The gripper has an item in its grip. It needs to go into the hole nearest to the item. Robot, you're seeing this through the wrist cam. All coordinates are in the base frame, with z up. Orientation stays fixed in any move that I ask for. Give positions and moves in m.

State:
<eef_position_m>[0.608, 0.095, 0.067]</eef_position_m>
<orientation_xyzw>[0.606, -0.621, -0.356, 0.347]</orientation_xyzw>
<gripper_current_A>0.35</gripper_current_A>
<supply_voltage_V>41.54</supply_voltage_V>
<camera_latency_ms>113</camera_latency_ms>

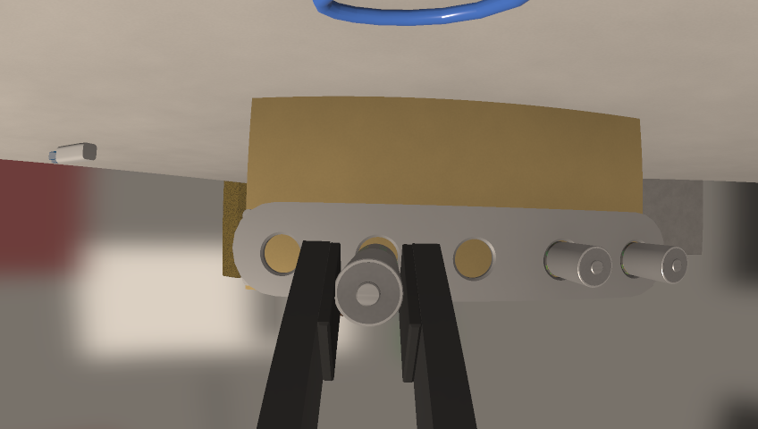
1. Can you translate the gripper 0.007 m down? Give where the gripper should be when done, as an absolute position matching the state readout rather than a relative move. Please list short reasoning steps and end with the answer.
Now at [0.608, 0.095, 0.067]
Move by [0.000, 0.000, -0.007]
x: 0.608 + 0.000 = 0.608
y: 0.095 + 0.000 = 0.095
z: 0.067 - 0.007 = 0.060
So: [0.608, 0.095, 0.060]
